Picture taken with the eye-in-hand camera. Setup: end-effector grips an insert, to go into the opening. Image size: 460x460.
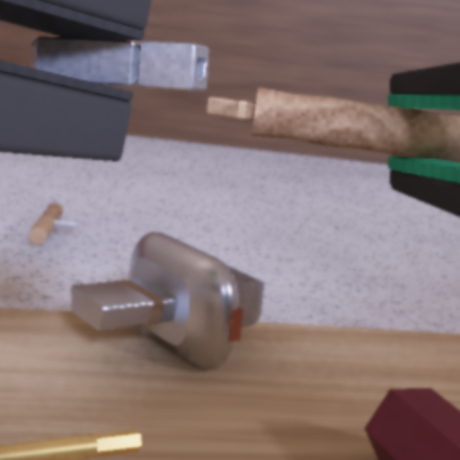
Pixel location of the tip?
(208, 105)
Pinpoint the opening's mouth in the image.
(201, 68)
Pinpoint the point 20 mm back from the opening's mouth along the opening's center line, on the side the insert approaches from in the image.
(343, 76)
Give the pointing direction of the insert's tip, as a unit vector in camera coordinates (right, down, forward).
[-0.98, -0.14, 0.11]
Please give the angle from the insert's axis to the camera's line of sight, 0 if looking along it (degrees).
86.6°
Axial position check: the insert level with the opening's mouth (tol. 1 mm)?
Yes
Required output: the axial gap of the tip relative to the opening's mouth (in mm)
0.5 mm
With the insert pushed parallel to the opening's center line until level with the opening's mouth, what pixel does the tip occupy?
(205, 104)
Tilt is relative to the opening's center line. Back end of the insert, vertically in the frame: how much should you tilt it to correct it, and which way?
4.1°, up
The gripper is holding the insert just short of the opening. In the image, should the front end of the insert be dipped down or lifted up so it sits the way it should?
down
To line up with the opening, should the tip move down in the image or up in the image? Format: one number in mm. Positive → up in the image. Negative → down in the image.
5.3
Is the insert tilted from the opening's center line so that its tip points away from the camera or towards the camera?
Towards
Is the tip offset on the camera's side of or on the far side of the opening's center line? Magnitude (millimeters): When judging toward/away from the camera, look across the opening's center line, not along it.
Far side, 3.8 mm
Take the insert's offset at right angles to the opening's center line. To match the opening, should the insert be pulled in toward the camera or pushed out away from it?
Pulled in
